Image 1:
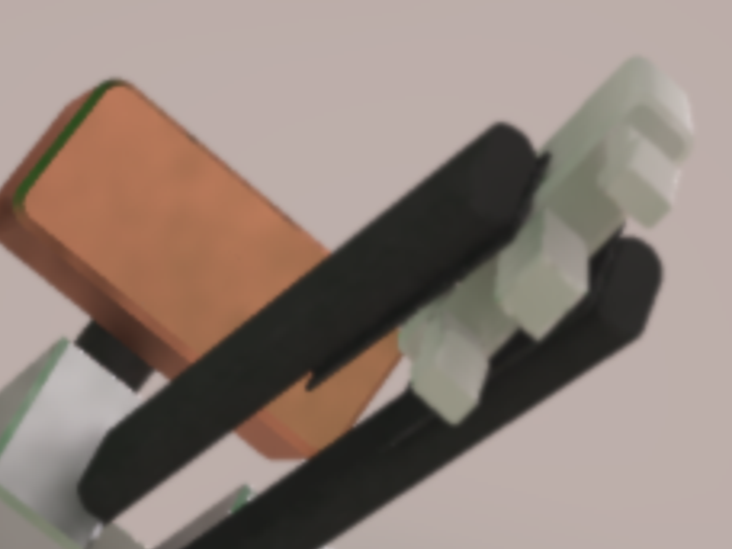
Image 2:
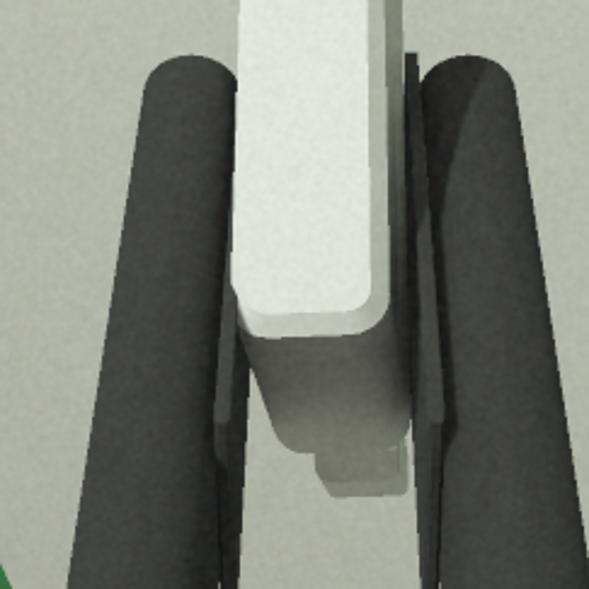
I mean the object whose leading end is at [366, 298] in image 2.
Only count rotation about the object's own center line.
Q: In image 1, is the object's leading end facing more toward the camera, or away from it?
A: Toward
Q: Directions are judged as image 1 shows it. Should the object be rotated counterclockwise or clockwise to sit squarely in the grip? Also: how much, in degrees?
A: 0°
